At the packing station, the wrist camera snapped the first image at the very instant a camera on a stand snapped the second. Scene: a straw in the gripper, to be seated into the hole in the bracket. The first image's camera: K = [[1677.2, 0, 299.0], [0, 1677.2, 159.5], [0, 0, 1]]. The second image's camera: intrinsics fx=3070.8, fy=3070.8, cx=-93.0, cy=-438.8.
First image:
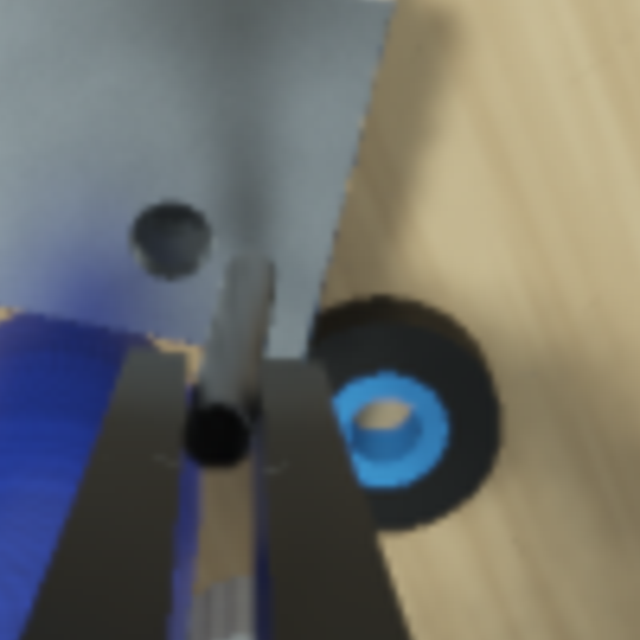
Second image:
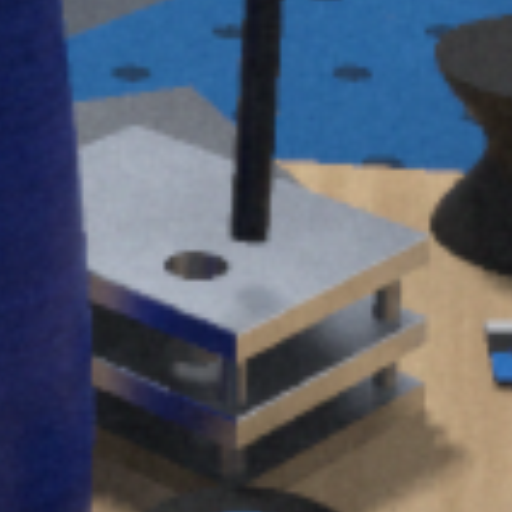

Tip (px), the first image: (251, 275)
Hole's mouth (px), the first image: (171, 241)
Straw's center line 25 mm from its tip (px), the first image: (242, 319)
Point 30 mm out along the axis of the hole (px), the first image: (161, 333)
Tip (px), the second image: (248, 238)
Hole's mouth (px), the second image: (196, 265)
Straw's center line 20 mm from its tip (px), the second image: (255, 127)
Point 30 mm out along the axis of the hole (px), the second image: (198, 111)
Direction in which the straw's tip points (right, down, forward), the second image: [-0.06, 1.00, 0.03]
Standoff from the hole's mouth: 8.8 mm
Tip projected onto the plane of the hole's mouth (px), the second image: (247, 283)
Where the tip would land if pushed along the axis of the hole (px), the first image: (251, 250)
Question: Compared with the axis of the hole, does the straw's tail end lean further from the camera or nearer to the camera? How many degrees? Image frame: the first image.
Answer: 11.0° nearer
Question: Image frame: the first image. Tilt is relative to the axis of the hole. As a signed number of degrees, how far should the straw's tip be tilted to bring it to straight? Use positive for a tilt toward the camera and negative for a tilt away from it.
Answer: +11.0°
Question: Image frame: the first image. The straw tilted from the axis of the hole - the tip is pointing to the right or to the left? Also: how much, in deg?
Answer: 3.4° right
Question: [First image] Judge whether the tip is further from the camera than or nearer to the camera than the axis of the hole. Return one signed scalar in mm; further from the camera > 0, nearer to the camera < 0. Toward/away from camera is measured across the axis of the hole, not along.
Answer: +0.9
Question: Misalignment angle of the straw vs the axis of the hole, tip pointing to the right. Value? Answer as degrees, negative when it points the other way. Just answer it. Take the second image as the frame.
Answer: -2.4
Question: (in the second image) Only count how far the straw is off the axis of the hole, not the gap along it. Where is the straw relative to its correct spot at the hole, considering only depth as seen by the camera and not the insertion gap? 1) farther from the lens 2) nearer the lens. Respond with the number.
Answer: 2
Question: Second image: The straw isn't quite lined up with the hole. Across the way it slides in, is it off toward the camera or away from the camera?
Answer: toward
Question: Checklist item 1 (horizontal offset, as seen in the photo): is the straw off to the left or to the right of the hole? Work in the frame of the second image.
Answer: Right
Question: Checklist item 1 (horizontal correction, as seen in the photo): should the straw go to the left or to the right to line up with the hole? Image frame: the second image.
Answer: Left
